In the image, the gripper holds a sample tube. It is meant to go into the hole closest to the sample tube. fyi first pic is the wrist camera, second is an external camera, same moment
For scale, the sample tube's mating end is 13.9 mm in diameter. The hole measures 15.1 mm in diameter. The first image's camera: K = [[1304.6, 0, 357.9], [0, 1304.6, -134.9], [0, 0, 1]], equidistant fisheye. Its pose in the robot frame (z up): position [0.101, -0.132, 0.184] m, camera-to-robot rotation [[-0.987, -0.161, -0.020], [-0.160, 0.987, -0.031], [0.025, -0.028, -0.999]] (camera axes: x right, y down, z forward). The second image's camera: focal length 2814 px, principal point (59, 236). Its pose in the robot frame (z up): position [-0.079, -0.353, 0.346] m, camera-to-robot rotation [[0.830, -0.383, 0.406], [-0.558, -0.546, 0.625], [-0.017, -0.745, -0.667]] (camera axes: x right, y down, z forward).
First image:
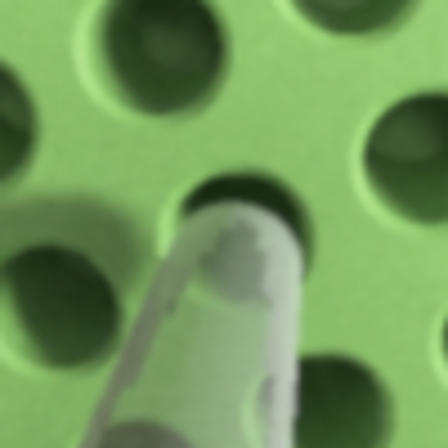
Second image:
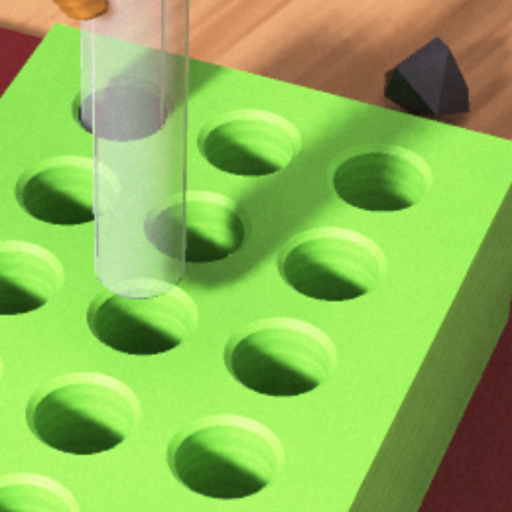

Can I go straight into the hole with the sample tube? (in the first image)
Yes. It's lined up and straight, so guide it straight in.
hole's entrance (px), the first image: (237, 240)
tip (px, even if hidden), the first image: (233, 266)
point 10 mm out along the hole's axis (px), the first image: (230, 265)
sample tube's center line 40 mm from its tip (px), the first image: (196, 415)
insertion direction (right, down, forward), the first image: [-0.02, 0.03, 1.00]
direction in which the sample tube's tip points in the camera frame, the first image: [-0.02, 0.03, 1.00]
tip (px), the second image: (139, 271)
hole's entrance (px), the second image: (142, 316)
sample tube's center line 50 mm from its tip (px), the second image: (140, 11)
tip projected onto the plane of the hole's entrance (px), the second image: (139, 316)
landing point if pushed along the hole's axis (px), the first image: (239, 243)
